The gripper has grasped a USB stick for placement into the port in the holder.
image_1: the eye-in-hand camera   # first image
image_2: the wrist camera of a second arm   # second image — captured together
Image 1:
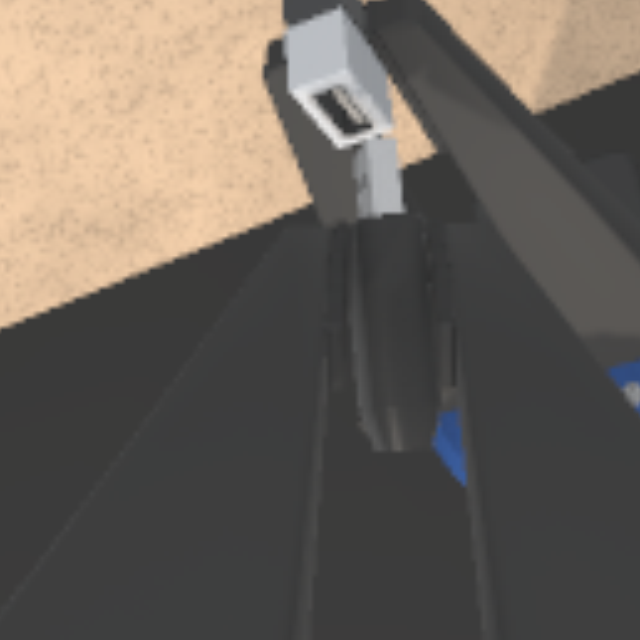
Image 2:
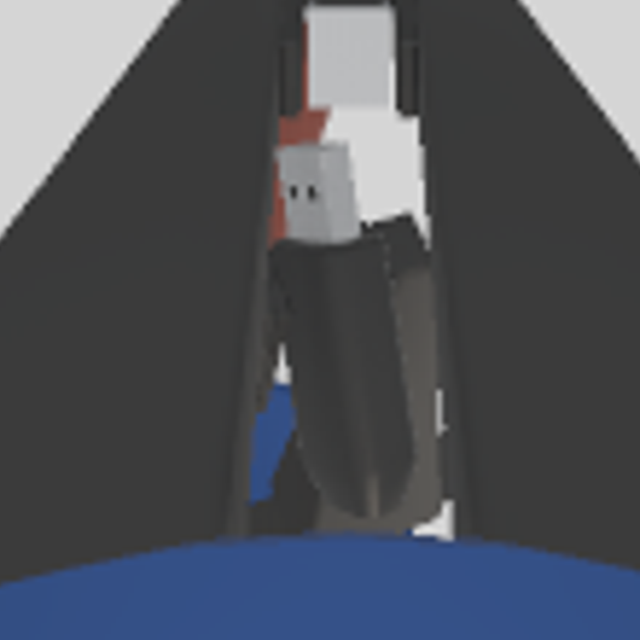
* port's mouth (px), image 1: [343, 112]
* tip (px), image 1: [374, 147]
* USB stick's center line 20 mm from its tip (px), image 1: [387, 278]
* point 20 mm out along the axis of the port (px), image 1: [355, 218]
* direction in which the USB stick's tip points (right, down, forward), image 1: [-0.09, -0.97, 0.22]
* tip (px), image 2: [311, 145]
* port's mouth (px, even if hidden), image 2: [349, 80]
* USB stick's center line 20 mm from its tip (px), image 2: [334, 301]
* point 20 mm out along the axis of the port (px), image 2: [349, 223]
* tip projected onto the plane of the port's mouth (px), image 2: [310, 76]
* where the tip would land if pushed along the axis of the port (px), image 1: [368, 96]
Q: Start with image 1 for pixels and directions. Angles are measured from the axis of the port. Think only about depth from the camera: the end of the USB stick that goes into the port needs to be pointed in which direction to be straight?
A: Away from the camera
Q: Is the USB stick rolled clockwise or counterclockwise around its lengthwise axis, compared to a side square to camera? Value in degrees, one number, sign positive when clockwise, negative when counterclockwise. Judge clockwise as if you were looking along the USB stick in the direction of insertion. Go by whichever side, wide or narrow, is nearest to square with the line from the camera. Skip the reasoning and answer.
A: 11
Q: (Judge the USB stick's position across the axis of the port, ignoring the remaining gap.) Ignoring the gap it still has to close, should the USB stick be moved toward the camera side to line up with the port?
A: No
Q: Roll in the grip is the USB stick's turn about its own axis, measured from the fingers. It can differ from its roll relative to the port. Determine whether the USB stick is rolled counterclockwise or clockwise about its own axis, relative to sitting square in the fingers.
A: clockwise
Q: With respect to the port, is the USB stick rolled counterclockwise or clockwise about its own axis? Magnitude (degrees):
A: 32° clockwise
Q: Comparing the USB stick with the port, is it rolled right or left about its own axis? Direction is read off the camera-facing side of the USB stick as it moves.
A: right
